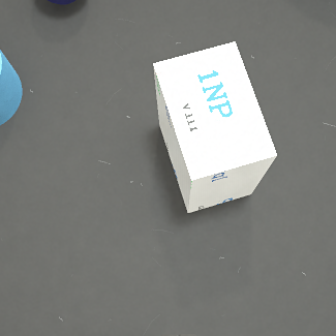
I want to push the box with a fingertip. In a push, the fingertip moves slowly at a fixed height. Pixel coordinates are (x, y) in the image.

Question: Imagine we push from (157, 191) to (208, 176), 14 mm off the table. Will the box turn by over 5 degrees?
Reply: Yes
